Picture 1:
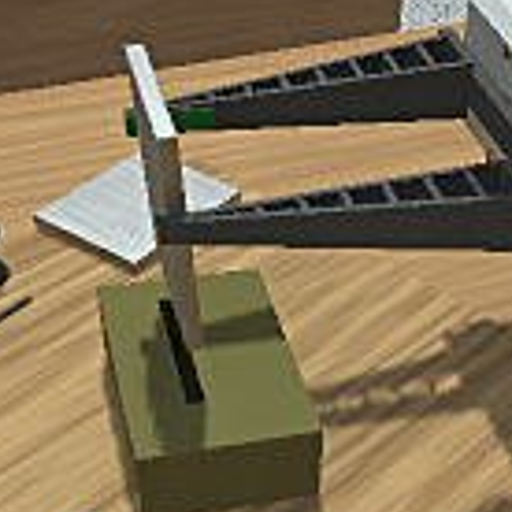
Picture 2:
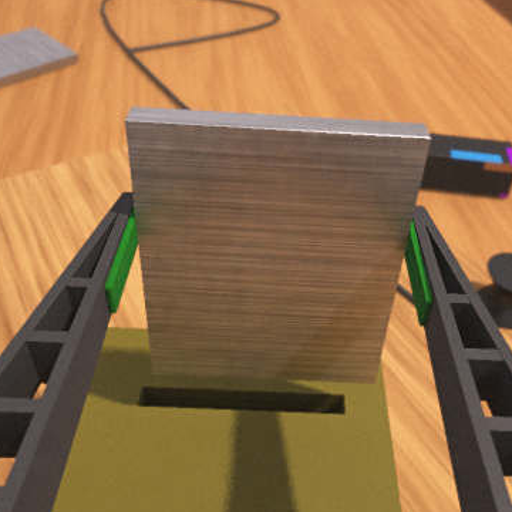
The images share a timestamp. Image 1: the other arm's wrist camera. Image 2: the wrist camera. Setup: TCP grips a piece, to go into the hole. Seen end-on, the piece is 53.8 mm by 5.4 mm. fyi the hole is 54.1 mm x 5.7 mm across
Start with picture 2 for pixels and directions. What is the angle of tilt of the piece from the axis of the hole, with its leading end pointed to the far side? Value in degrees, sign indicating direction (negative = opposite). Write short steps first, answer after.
If it were straight, the piece would be seen about 35° from end-on
It's seen about 38° from end-on
Its upper end leans 38 - 35 = 3° to the far side, so its leading end points to the near side
Answer: -3
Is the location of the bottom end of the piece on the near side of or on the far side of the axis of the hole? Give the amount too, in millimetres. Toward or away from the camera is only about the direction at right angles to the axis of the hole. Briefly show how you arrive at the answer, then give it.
Picture 2: leading end at (264, 370), hole at (242, 400)
Picture 1: leading end at (179, 297), hole at (180, 348)
Let g be the gap along the axis, d the offset away from picture 2's camera, and s the offset to the right in picture 2
s ≈ 5.4 mm
In picture 2 it looks 6.8 mm out along the axis: 0.53 g + 0.85 d - 0.03 s = 6.8
In picture 1 it looks 15.8 mm out along the axis: 0.78 g - 0.11 d + 0.62 s = 15.8
Solving: g = 15.7 mm, d = -1.6 mm
Answer: Near side, 1.6 mm
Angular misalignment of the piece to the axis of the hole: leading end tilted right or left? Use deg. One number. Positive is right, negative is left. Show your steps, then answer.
Leading end at (264, 370)
50 mm back along its center line: (274, 205)
If it were straight, that would be at (271, 215)
The difference has a component of 2.6 px right
At about 5.13 px/mm, that's 2.6 / 5.13 = 0.5 mm
Its upper end leans asin(0.5 / 50) = 1° that way, so its leading end points left
Answer: -1
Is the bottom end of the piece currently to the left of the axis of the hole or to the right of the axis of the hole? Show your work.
Leading end at (264, 370), hole at (242, 400)
Gap along the axis ≈ 15.8 mm
Pushed straight in, it lands at (263, 406)
Its miss has a component of 20.6 px right
Scale that way ≈ 3.8 px/mm
Offset = 20.6 / 3.8 = 5.4 mm
Answer: Right
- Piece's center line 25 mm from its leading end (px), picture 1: (169, 229)
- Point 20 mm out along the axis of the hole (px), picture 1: (177, 297)
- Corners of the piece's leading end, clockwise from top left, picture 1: (156, 251), (172, 249), (204, 348), (187, 351)
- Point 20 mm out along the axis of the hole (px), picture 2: (242, 353)
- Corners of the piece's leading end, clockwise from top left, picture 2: (156, 356), (372, 366), (374, 384), (152, 374)
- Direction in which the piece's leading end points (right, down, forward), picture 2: [-0.06, 0.82, 0.57]
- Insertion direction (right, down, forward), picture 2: [-0.05, 0.79, 0.62]
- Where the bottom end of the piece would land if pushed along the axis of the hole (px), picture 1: (182, 337)
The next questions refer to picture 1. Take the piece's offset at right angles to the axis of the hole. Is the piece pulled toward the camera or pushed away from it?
pushed
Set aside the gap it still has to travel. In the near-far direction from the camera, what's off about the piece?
It's too far from the camera.
